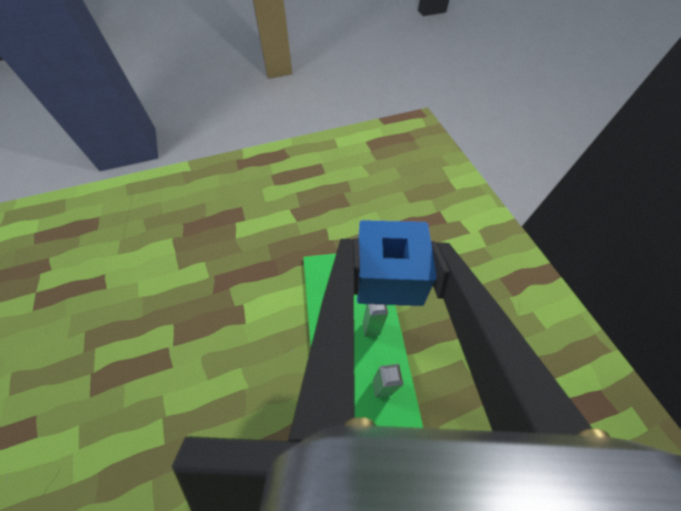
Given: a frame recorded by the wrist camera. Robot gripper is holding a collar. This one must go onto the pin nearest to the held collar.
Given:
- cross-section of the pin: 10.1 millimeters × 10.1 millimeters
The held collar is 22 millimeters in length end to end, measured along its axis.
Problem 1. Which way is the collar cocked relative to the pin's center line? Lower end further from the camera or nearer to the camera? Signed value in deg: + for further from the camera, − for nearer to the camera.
-5
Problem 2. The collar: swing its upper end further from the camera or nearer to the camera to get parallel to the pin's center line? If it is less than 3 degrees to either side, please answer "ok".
Nearer
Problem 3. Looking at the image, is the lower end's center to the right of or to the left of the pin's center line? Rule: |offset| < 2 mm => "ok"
ok
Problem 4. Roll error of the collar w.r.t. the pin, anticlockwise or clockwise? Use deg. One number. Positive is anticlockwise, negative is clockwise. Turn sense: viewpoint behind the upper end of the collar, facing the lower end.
-10
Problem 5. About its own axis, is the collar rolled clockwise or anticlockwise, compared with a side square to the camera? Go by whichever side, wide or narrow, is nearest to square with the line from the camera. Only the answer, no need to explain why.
Anticlockwise
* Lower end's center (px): [389, 276]
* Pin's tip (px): [378, 304]
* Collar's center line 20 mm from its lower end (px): [394, 250]
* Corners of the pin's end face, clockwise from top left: [371, 300], [382, 299], [384, 309], [373, 310]
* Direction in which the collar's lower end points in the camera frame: [0.00, 0.59, 0.81]
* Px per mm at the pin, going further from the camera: 1.7
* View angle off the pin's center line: 23 degrees
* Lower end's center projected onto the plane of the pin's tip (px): [380, 304]
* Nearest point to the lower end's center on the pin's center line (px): [386, 277]
